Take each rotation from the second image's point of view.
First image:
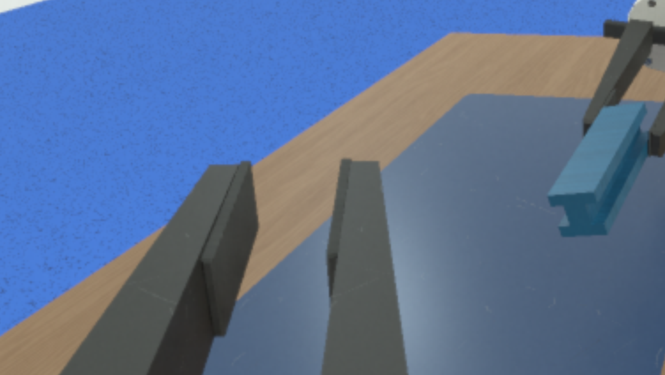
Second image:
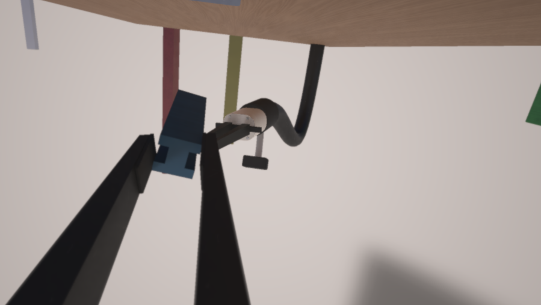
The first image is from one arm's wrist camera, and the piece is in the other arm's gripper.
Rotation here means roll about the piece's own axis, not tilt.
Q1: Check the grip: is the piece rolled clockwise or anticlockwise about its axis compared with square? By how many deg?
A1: clockwise, 18.0°
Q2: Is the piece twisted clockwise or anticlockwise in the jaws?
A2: clockwise
